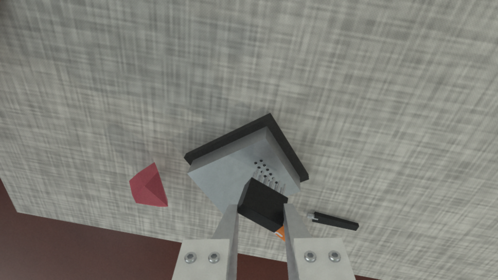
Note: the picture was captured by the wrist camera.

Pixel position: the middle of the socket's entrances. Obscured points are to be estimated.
(266, 173)
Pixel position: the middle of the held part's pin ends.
(269, 178)
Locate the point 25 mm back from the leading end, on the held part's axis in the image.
(259, 216)
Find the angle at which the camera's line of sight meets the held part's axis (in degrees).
47 degrees
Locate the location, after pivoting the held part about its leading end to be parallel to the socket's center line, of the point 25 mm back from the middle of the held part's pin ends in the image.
(267, 213)
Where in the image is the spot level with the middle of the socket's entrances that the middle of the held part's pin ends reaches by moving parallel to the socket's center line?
(270, 171)
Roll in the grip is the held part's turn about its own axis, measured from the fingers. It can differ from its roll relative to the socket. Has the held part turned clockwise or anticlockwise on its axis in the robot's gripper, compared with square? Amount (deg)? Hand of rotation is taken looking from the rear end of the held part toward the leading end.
clockwise, 30 degrees
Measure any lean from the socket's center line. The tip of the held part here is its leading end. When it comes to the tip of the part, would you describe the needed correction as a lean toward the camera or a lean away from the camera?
Away
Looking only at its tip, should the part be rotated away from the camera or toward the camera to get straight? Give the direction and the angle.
Away from the camera, 6°
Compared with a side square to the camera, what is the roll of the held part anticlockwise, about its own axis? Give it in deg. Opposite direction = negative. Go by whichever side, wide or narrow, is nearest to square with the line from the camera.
-20
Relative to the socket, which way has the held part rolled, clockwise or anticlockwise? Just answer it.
anticlockwise
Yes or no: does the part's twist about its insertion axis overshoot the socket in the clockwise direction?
No
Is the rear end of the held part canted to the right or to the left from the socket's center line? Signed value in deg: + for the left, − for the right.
8
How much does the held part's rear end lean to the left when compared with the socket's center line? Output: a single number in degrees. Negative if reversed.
8
